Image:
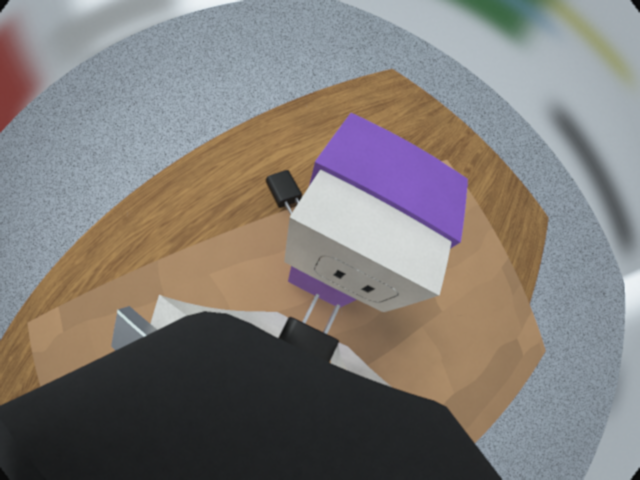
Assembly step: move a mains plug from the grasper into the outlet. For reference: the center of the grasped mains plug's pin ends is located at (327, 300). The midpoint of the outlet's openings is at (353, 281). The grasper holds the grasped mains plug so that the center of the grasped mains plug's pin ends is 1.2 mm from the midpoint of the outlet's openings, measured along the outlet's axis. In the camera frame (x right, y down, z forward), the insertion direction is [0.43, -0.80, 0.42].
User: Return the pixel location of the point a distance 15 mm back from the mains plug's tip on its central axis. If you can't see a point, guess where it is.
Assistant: (315, 324)
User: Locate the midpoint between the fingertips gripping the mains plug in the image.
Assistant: (309, 335)
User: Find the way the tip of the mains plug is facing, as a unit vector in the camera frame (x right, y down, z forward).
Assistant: [0.43, -0.80, 0.42]
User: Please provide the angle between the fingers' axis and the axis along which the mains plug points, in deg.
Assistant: 66
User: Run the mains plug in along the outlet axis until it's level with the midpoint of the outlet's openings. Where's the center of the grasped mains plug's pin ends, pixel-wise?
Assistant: (328, 298)
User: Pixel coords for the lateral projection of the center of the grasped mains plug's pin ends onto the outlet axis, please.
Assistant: (352, 284)
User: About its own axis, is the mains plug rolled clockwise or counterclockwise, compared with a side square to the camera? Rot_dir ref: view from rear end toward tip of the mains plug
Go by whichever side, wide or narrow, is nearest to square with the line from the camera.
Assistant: clockwise
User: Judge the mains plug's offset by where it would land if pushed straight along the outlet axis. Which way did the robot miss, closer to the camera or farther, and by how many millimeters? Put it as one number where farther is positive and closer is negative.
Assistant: +42.3 mm
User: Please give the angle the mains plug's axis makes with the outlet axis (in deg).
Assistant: 0
